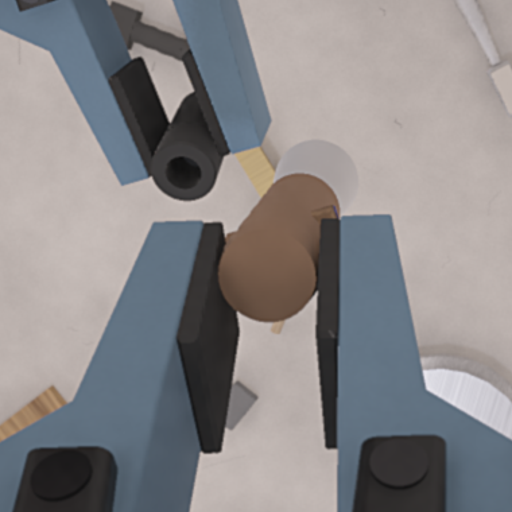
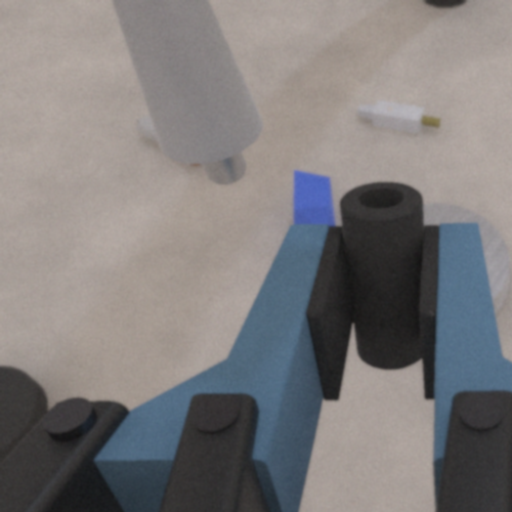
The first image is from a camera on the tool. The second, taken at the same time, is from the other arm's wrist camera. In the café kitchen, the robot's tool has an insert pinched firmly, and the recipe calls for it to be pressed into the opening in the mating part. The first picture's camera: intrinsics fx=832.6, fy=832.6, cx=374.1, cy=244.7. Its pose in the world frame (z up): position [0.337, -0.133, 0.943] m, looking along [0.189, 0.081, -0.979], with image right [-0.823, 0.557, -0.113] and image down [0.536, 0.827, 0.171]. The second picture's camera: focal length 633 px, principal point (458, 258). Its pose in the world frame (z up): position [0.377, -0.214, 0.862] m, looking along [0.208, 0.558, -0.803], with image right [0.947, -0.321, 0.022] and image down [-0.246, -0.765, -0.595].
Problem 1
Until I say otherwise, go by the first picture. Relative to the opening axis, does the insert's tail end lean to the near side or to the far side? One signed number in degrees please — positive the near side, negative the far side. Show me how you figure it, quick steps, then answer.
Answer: Leading end at (320, 173)
50 mm back along its center line: (285, 242)
If it were straight, that would be at (306, 334)
The difference has a component of 77.2 px to the near side
At about 6.4 px/mm, that's 77.2 / 6.4 = 12.1 mm
Its tail end leans asin(12.1 / 50) = 14° that way, so its leading end points to the far side
Final answer: +14
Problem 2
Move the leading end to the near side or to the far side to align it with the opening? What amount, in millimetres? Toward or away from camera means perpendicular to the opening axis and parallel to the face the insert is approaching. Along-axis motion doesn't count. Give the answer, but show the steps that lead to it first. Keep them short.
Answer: The first picture: leading end at (320, 173), opening at (183, 172)
The second picture: leading end at (228, 173), opening at (381, 198)
Let g be the gap along the axis, d the offset away from the first picture's camera, and s the offset to the right in the first picture
s ≈ 24.5 mm
In the first picture it looks -9.7 mm out along the axis: 0.47 g + 0.87 d - 0.15 s = -9.7
In the second picture it looks 5.4 mm out along the axis: 0.9 g + 0.33 d + 0.29 s = 5.4
Solving: g = 0.8 mm, d = -7.4 mm
Final answer: 7.4 mm to the far side
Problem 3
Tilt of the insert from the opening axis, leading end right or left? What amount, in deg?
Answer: 7° right
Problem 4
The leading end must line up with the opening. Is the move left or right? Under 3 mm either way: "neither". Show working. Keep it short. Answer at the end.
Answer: Leading end at (320, 173), opening at (183, 172)
Gap along the axis ≈ 0.9 mm
Pushed straight in, it lands at (320, 171)
Its miss has a component of 133.2 px right
Scale that way ≈ 5.43 px/mm
Offset = 133.2 / 5.43 = 24.5 mm
Final answer: Left
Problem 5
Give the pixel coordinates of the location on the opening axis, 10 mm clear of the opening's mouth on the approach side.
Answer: (173, 197)
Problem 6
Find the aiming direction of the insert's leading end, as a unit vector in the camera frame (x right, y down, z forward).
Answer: [0.03, -0.26, 0.97]
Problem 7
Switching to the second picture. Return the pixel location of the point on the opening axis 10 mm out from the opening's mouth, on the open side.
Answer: (376, 133)
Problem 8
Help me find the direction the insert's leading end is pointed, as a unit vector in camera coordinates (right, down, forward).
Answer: [0.04, 0.68, 0.74]
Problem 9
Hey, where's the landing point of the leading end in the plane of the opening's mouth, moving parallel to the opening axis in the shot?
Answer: (229, 178)
